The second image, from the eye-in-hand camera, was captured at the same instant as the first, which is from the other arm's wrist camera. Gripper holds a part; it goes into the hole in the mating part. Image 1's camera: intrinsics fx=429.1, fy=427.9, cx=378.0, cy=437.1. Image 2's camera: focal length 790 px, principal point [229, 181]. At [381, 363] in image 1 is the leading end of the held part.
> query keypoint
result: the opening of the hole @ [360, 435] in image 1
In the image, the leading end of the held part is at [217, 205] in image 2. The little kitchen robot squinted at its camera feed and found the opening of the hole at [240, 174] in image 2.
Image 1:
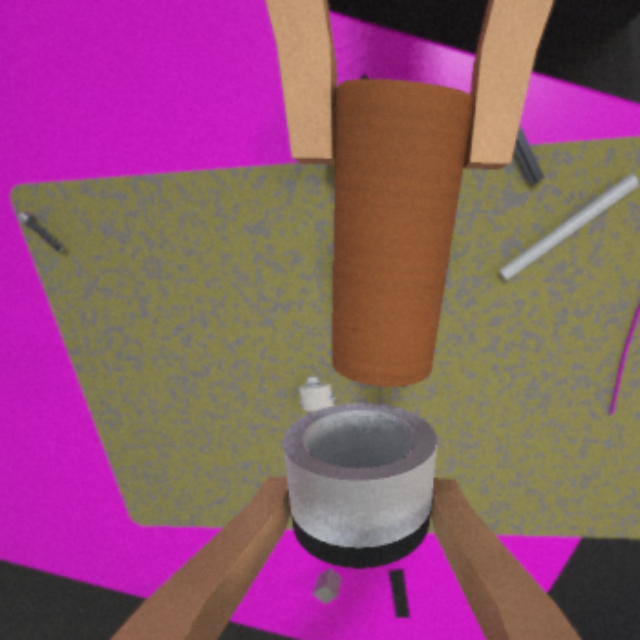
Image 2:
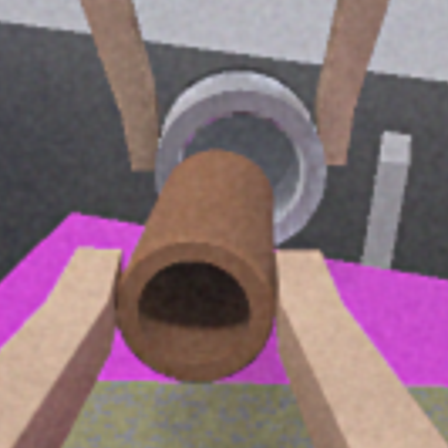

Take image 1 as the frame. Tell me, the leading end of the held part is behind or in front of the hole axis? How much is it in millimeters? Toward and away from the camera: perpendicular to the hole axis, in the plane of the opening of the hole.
0 mm
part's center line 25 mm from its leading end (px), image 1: [388, 281]
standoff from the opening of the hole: 26 mm
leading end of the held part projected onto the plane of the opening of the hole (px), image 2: [217, 174]
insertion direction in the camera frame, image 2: [-0.01, -0.33, 0.94]
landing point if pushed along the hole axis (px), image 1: [380, 436]
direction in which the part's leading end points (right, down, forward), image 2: [0.05, -0.28, 0.96]
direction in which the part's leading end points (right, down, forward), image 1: [-0.08, 0.83, 0.55]
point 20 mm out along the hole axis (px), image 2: [242, 197]
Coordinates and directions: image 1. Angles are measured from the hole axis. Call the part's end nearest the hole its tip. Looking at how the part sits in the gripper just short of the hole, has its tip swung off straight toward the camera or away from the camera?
Its tip has swung 3° away from the camera.
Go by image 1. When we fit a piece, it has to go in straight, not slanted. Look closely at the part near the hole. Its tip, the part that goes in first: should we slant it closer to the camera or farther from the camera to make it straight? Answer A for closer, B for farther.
A
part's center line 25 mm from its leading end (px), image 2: [210, 237]
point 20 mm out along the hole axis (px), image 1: [359, 381]
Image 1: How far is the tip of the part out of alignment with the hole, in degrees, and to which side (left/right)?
4 degrees, left
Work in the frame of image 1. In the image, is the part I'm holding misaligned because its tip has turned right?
No
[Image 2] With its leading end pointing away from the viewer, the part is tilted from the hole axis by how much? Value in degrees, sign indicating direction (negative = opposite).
3
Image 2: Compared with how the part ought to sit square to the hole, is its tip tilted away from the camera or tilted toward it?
Away from the camera
